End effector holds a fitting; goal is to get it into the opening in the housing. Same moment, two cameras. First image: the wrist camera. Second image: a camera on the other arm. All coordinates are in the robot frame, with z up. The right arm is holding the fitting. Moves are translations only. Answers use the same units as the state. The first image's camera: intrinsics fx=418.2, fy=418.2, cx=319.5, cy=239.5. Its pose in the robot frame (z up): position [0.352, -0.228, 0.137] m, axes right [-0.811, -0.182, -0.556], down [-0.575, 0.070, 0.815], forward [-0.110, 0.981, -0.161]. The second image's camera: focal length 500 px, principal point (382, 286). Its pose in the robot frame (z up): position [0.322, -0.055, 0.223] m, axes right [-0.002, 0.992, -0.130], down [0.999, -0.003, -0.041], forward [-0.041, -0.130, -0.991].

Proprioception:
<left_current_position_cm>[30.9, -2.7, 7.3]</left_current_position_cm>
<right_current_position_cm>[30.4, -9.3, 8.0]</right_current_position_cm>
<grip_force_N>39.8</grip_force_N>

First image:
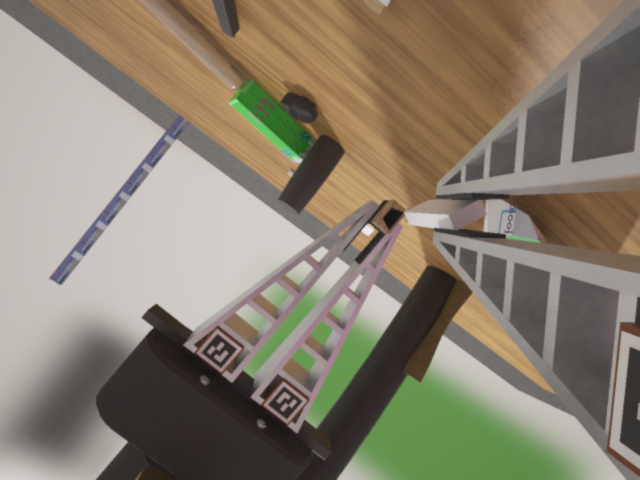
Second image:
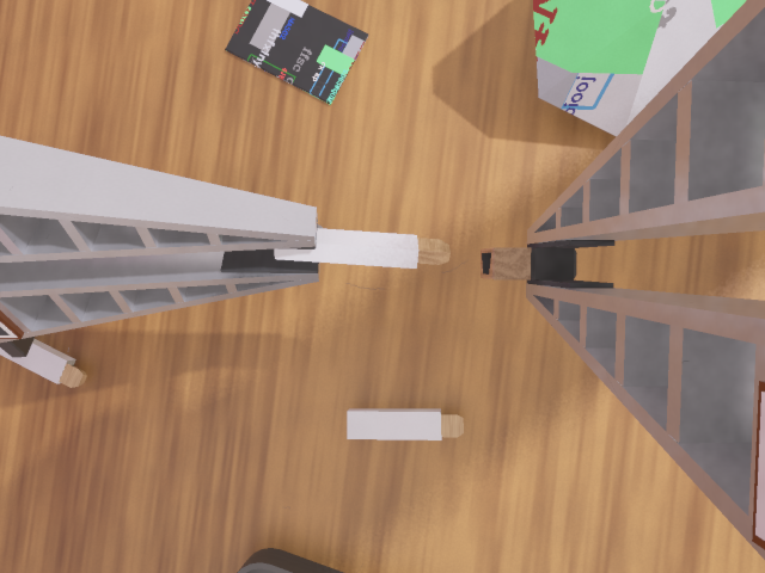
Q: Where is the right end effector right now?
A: [30.4, -9.3, 8.0]

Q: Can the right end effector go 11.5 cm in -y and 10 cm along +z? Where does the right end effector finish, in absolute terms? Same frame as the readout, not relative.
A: [30.4, -20.8, 18.0]
